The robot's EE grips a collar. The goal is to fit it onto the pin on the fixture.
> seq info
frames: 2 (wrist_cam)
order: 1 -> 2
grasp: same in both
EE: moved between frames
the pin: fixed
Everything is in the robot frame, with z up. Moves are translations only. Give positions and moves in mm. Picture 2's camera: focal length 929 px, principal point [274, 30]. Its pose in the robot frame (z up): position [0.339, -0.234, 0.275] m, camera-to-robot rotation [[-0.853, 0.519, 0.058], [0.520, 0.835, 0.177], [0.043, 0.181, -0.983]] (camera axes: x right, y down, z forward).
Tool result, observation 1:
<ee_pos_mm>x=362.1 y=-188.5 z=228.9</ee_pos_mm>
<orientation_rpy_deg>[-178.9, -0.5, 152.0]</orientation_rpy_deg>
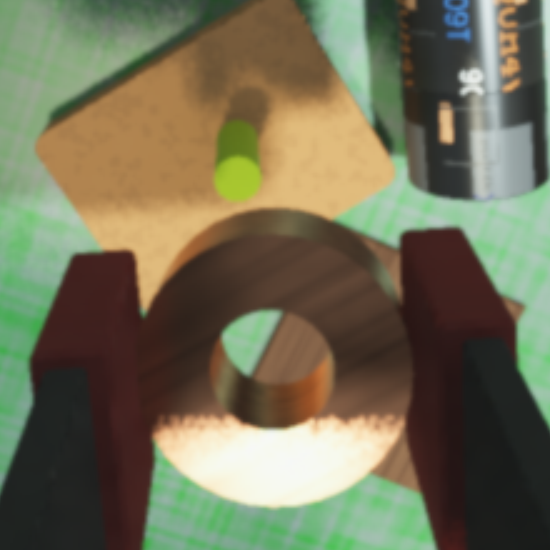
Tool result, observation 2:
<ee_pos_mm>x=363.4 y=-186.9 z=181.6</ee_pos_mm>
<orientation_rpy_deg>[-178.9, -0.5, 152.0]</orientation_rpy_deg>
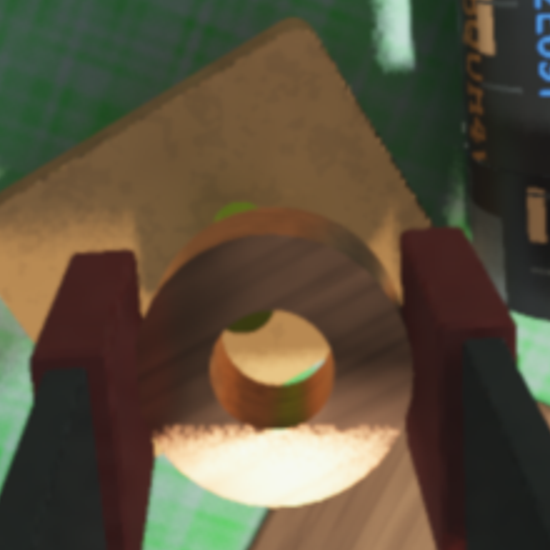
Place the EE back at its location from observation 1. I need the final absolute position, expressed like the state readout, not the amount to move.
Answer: x=362.1 y=-188.5 z=228.9
